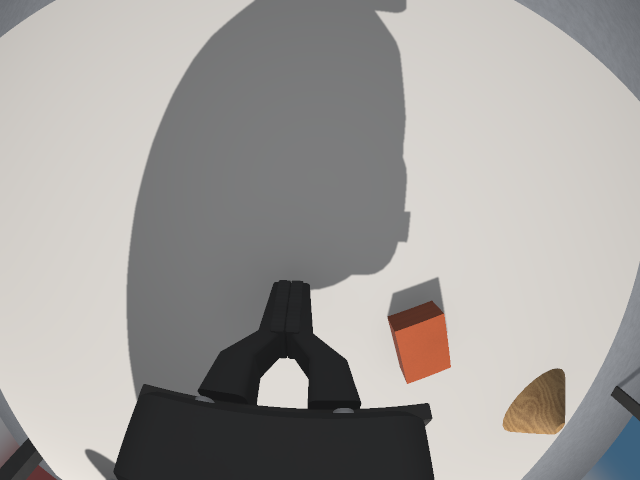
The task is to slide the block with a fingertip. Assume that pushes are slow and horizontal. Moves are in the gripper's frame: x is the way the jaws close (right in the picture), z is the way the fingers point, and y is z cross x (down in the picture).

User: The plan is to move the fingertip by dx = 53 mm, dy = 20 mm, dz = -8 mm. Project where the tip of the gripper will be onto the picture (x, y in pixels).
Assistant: (411, 341)

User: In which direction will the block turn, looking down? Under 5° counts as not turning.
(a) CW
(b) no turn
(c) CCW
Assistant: a
